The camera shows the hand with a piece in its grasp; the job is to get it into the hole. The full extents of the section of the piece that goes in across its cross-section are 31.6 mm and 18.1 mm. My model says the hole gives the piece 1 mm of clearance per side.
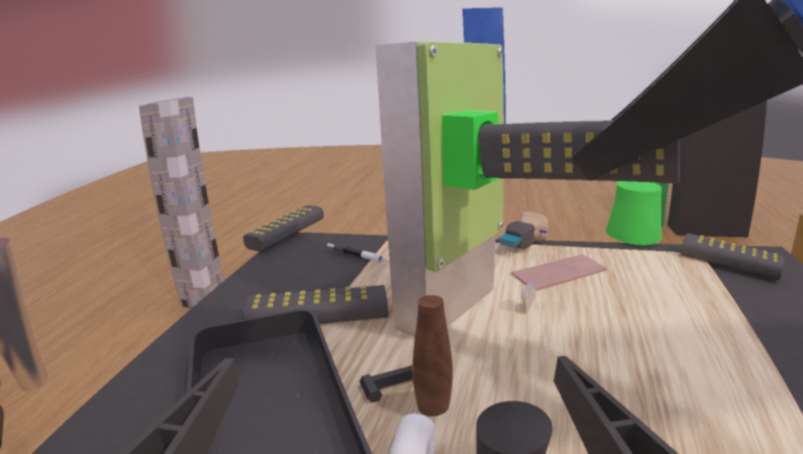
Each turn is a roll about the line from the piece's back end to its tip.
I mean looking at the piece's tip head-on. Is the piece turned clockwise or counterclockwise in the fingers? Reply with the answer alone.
counterclockwise
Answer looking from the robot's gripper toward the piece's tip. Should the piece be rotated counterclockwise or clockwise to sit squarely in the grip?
counterclockwise
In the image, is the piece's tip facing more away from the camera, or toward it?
away
